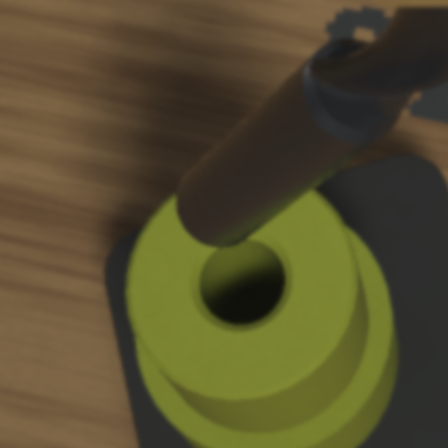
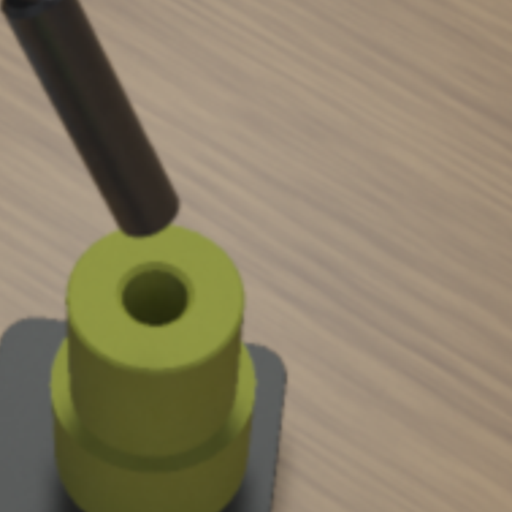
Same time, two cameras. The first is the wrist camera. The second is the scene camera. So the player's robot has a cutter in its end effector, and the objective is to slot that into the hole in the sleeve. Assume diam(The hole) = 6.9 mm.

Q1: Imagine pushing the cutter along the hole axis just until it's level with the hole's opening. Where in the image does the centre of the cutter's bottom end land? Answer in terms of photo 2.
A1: (149, 308)
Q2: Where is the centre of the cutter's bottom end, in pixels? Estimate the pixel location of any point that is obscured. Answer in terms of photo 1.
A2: (216, 205)
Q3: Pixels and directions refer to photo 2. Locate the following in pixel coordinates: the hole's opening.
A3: (155, 294)
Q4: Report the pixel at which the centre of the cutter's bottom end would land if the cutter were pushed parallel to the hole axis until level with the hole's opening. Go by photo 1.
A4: (241, 258)
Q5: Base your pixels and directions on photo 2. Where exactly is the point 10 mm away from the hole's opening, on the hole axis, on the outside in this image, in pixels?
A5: (156, 239)
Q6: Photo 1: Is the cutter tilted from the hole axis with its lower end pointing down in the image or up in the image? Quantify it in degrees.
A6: 0 deg
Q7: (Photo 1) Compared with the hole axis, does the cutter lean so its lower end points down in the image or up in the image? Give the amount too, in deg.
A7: 0 deg
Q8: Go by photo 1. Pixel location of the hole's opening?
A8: (241, 280)
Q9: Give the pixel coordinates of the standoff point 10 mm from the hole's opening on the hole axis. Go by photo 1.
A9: (226, 249)
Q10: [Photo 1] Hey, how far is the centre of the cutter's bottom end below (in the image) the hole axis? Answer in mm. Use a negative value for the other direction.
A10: -2
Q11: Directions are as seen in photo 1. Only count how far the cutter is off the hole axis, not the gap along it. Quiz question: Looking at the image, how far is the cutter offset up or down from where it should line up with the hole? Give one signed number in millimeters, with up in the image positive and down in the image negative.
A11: +2 mm
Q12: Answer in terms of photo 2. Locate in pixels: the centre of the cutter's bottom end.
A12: (150, 217)
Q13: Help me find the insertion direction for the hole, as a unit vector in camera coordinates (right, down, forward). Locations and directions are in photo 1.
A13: [0.00, 0.43, 0.90]
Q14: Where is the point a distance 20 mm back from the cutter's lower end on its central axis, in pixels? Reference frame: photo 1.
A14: (305, 130)
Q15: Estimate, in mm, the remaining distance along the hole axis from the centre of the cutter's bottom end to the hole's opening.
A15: 16 mm
